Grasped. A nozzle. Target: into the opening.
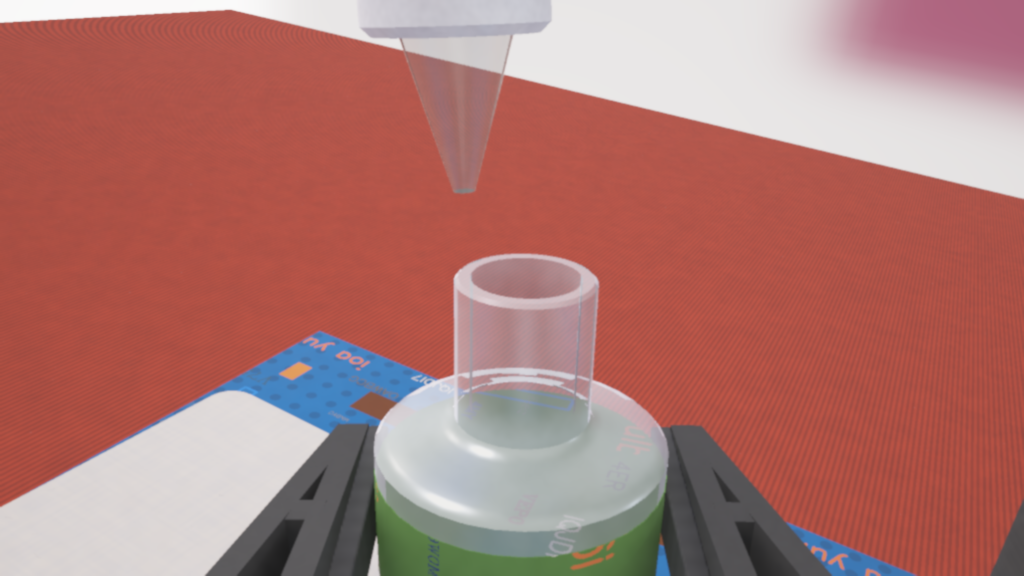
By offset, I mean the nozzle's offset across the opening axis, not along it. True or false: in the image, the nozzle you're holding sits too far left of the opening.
True
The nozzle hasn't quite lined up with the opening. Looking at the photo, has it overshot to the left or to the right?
It has overshot to the left.
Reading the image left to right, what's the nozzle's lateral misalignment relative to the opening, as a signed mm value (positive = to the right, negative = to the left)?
-6.6 mm
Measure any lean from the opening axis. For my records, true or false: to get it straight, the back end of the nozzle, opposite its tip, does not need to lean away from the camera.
True
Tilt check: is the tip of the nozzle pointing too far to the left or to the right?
right
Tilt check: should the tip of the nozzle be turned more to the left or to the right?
left
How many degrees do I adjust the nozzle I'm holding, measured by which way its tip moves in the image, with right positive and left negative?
-3°
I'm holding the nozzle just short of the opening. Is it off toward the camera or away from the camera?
It's off away from the camera.
